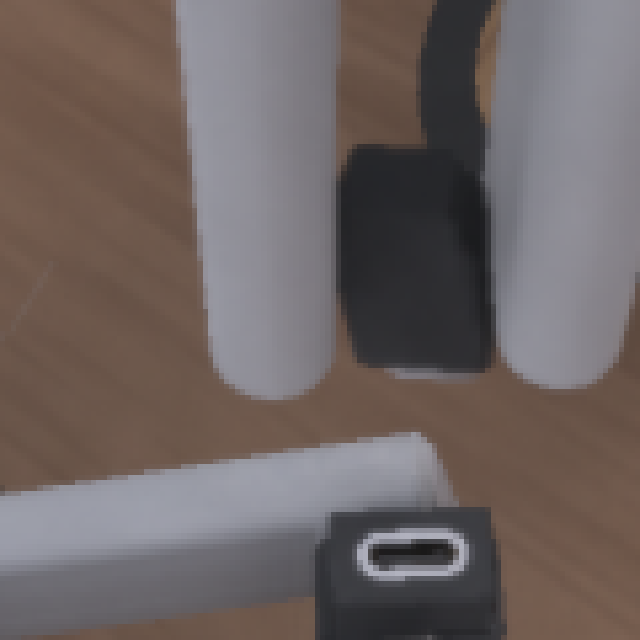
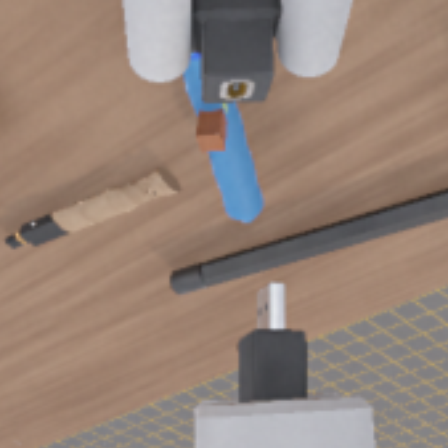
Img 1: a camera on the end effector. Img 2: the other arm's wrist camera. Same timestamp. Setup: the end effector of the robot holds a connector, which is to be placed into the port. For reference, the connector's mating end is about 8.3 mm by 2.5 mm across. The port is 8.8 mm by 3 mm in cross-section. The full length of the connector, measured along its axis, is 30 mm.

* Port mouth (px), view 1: (412, 554)
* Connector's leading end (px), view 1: (434, 367)
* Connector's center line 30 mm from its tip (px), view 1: (398, 179)
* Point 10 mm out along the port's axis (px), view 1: (416, 509)
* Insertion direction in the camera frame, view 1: [-0.05, 0.33, 0.94]
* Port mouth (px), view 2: (236, 90)
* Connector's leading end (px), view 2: (270, 288)
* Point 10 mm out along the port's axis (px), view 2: (240, 156)
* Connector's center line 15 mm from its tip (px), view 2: (272, 390)
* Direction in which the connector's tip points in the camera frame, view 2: [0.00, -0.97, 0.24]
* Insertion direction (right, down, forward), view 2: [-0.05, -0.99, 0.11]
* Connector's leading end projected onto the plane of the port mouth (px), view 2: (260, 90)
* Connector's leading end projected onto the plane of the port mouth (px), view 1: (420, 519)

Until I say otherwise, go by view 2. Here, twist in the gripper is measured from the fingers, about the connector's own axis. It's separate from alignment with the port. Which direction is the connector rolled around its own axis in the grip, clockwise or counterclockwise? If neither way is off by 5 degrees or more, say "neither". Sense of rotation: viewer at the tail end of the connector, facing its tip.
Clockwise

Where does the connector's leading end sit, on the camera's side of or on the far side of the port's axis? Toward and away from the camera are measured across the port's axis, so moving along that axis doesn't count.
Far side

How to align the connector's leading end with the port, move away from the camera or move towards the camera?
Towards

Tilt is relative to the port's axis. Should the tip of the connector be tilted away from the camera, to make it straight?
No

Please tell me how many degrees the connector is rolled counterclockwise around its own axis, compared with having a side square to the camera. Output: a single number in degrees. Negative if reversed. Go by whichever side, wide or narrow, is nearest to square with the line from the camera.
-15.5
